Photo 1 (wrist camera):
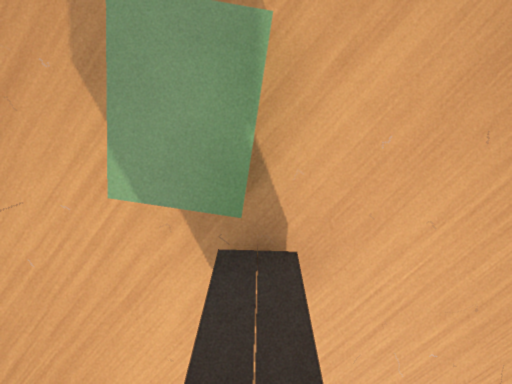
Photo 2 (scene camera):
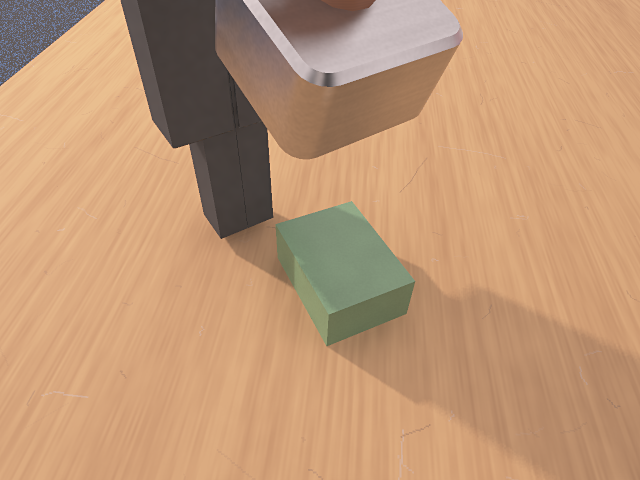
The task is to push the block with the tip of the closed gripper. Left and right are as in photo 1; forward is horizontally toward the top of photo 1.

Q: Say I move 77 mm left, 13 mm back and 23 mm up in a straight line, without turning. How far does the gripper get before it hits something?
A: All the way
